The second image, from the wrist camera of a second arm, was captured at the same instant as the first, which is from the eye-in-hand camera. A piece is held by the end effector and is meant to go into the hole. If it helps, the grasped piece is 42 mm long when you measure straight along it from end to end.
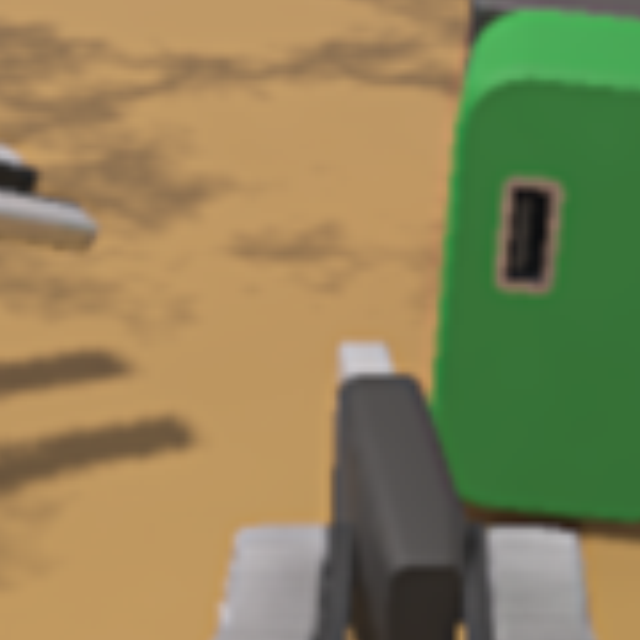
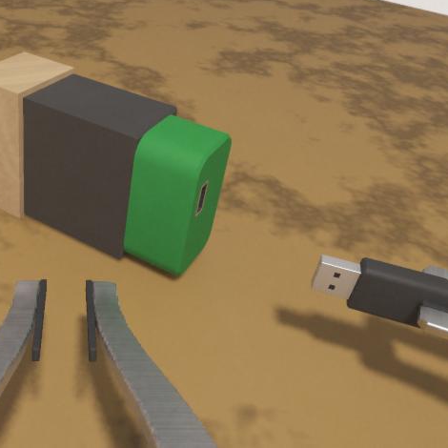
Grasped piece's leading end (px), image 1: [359, 398]
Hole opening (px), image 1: [528, 235]
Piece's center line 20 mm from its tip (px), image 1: [386, 499]
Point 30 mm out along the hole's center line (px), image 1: [516, 337]
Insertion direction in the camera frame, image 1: [0.04, -0.33, 0.94]
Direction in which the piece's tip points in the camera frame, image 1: [-0.20, -0.35, 0.92]
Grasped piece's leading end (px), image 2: [316, 271]
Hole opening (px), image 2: [201, 198]
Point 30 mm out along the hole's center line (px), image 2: [278, 228]
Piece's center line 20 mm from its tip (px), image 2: [381, 289]
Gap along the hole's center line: 47.5 mm
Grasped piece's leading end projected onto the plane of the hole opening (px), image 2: [185, 216]
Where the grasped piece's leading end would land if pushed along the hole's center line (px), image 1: [407, 225]
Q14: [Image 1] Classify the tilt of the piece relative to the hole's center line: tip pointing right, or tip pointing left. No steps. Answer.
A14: Left
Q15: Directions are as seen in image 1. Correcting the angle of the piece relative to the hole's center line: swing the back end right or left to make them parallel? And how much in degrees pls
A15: 13.7° left
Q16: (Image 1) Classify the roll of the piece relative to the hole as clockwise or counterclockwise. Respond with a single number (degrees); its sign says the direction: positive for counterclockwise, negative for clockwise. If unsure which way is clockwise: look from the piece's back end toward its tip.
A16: 1.2
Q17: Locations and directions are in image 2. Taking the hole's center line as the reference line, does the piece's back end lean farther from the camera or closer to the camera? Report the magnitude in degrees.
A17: 11.4° farther
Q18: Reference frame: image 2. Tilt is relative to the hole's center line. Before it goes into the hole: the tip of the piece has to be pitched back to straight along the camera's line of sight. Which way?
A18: Away from the lens
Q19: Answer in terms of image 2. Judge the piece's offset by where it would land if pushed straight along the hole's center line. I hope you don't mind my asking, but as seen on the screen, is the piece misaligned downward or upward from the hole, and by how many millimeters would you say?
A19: Downward, 8.7 mm
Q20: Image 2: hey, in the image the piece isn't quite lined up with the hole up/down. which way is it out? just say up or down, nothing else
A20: down
